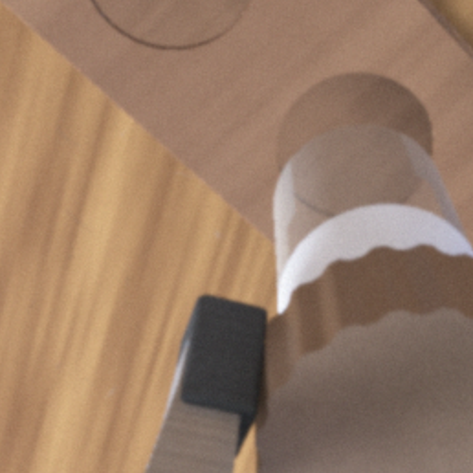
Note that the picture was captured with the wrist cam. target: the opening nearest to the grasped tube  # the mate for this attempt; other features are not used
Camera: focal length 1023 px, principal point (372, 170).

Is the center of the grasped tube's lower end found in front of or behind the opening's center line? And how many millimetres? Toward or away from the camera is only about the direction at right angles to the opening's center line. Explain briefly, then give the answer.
Leading end at (358, 201), opening at (356, 148)
Gap along the axis ≈ 32.6 mm
Pushed straight in, it lands at (342, 133)
Its miss has a component of 18.1 px toward the viewer
Scale that way ≈ 4.73 px/mm
Offset = 18.1 / 4.73 = 3.8 mm
Answer: 3.8 mm in front
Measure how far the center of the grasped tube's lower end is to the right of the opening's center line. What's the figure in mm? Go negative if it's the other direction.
-1.9
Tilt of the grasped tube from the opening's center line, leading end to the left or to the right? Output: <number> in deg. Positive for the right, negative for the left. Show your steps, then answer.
Leading end at (358, 201)
50 mm back along its center line: (399, 371)
If it were straight, that would be at (399, 371)
The difference has a component of 0.0 px to the right
At about 8.2 px/mm, that's 0.0 / 8.2 = 0.0 mm
Its tail end leans asin(0.0 / 50) = 0° that way
Answer: 0
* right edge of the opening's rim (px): (433, 129)
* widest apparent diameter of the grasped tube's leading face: 152 px
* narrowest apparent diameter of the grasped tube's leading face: 137 px
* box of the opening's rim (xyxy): [277, 72, 434, 219]
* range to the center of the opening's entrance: 20.2 cm
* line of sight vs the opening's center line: 22°
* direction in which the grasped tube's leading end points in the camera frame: [-0.11, -0.38, 0.92]
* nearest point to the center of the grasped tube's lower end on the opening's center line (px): (375, 219)
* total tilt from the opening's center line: 0°
